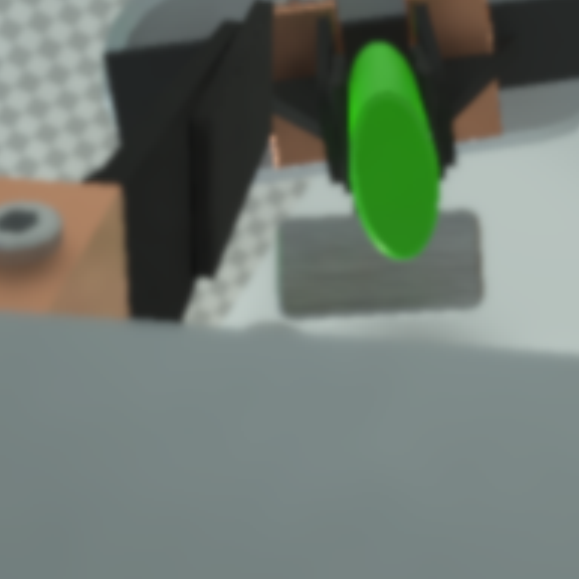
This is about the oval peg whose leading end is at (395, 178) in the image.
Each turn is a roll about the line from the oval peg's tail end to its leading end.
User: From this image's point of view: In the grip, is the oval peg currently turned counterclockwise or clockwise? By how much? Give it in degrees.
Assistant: 0.0°
